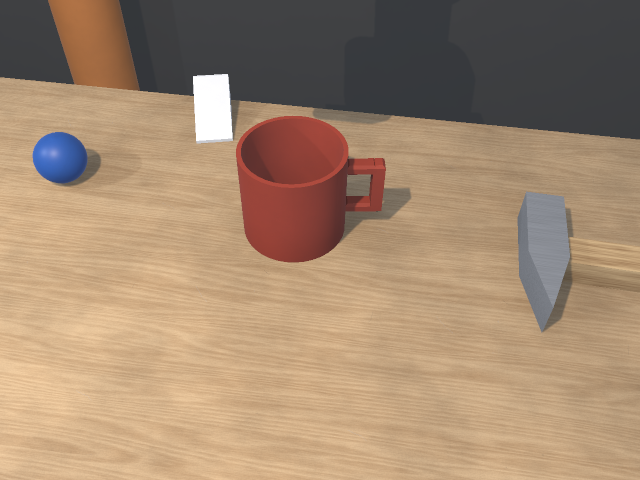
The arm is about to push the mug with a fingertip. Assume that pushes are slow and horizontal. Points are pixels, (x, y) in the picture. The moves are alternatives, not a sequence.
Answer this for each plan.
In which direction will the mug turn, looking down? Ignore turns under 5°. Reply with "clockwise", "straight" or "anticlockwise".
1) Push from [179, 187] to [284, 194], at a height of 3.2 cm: straight
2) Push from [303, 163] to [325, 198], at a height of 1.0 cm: clockwise
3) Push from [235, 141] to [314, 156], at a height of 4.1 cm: clockwise
